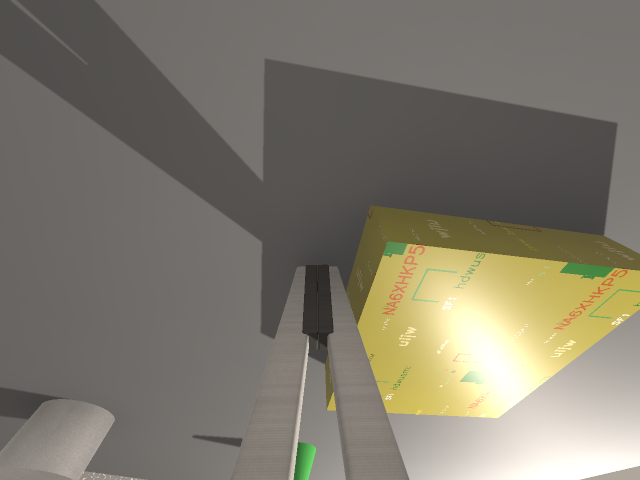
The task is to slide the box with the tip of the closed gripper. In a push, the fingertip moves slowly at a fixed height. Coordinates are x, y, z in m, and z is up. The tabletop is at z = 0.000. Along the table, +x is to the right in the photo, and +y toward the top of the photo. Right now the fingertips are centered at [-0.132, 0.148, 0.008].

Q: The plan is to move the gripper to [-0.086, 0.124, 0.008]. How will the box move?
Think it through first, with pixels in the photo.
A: The push goes from [317, 273] to [396, 303].
In the photo, it goes mostly right.
The center of mass is at [447, 334]. Projected to the push's height, it's at [441, 322].
The push's line passes through the center of mass.
Pushing right, through the center of mass, slides it with almost no turn.
Answer: It slides along with almost no turn.
